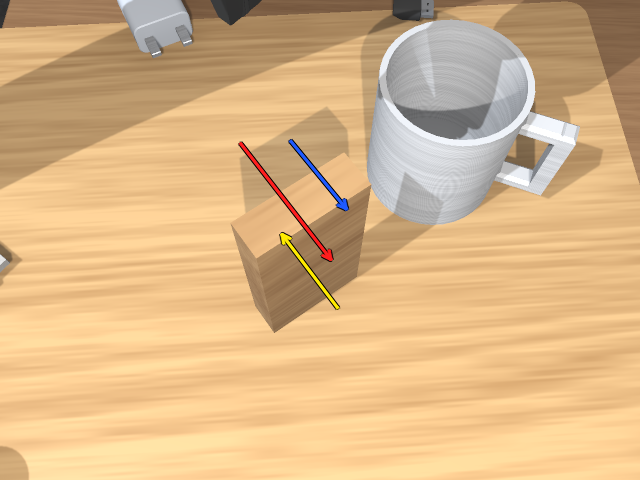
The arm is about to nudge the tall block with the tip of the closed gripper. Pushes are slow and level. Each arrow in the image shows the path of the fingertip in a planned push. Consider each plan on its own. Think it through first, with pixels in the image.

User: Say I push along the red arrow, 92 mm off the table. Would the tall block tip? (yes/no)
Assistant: Center of mass: [304, 254]
Path: [240, 143] to [330, 259]
The push is 92 mm up, and the edge of the base is 10 mm past the center of mass.
Tipping takes table friction over about 0.1, and most tables have more.
Answer: yes

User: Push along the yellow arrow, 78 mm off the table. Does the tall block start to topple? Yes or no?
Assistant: Center of mass: [304, 254]
Path: [337, 307] to [282, 234]
The push is 78 mm up, and the edge of the base is 10 mm past the center of mass.
Tipping takes table friction over about 0.1, and most tables have more.
Answer: Yes
